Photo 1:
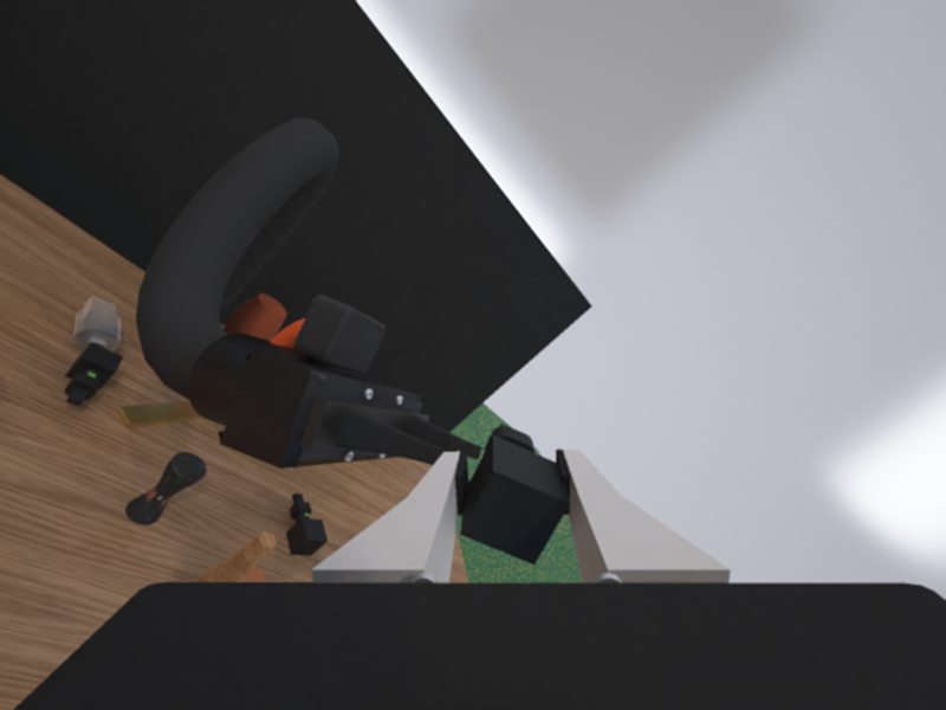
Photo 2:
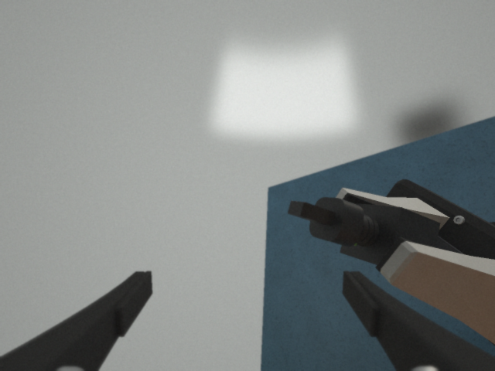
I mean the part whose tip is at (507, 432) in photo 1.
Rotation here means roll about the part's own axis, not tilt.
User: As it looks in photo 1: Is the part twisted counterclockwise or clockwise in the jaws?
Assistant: clockwise
